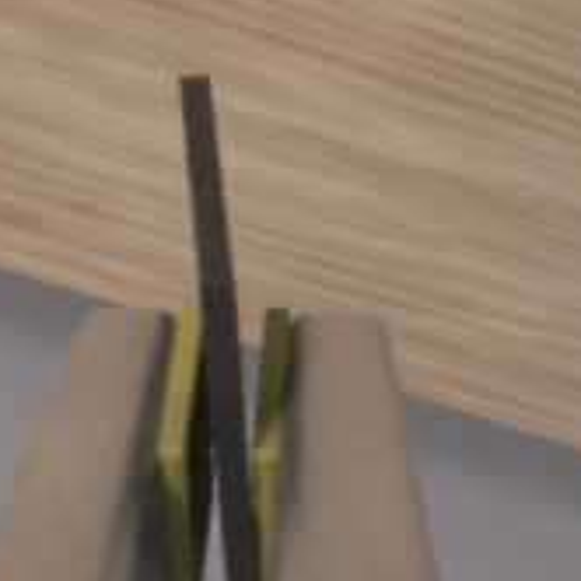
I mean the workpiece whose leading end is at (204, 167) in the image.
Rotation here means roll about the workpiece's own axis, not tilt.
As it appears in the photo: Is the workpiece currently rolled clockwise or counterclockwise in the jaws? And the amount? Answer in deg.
8° counterclockwise

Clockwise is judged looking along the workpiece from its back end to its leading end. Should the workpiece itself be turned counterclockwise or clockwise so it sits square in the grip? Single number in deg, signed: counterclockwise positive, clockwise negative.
8

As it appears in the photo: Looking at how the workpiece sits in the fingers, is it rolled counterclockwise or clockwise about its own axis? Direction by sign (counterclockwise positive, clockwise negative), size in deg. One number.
8
